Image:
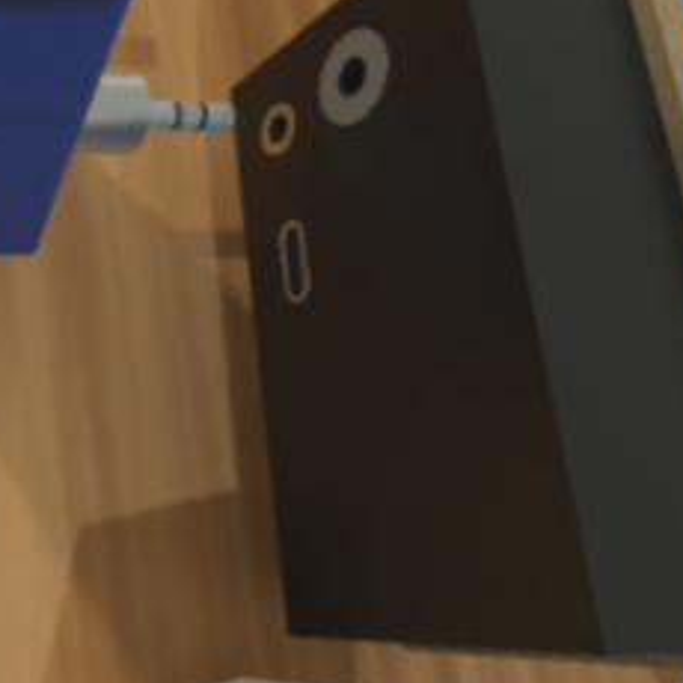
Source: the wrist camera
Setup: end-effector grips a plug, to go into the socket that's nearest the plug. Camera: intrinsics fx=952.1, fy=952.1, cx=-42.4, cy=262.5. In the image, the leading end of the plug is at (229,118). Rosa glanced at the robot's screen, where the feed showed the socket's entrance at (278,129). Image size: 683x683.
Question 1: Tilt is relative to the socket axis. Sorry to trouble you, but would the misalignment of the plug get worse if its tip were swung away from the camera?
Yes
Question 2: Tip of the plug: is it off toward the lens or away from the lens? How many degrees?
Away from the lens, 4°
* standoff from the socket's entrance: 7 mm
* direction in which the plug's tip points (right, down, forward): [0.94, -0.01, 0.34]
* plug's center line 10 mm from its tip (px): (158,115)
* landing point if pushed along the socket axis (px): (280,127)
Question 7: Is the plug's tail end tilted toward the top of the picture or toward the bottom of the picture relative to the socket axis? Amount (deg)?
6° down
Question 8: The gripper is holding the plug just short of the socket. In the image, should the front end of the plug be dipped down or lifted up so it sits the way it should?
down
